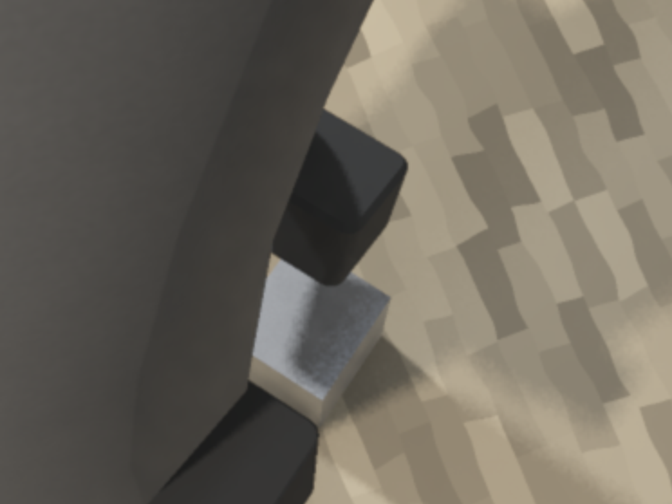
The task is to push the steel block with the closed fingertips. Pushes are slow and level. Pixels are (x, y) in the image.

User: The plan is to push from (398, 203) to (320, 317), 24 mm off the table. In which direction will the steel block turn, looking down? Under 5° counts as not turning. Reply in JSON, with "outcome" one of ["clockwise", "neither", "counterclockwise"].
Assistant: {"outcome": "neither"}
